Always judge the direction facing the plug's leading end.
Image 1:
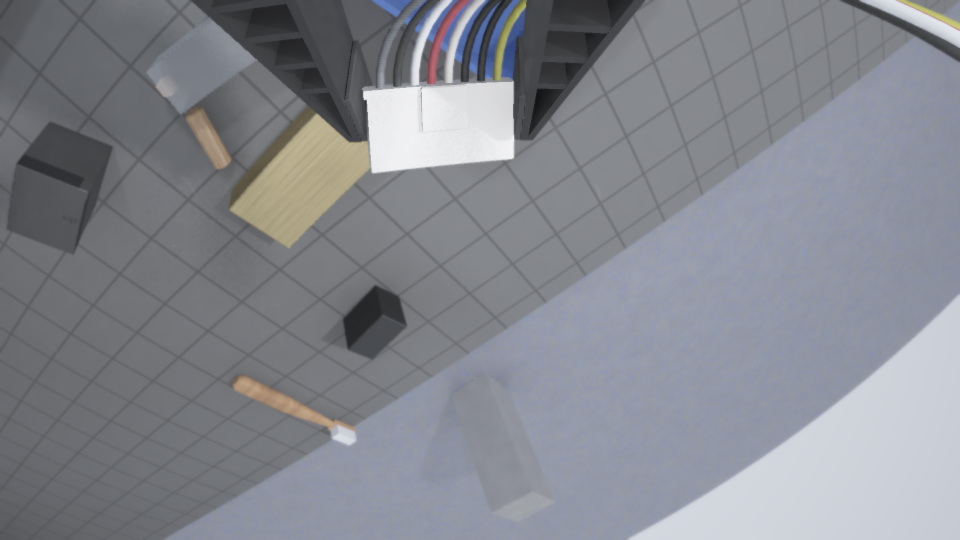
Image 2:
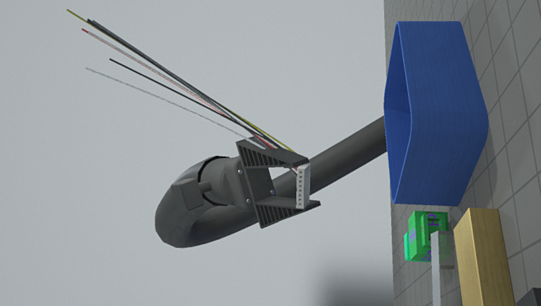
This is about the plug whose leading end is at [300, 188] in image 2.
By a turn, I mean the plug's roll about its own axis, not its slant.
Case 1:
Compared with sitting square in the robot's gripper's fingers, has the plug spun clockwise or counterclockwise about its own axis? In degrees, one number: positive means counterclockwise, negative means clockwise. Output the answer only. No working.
-17
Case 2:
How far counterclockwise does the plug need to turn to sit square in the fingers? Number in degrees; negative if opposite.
17
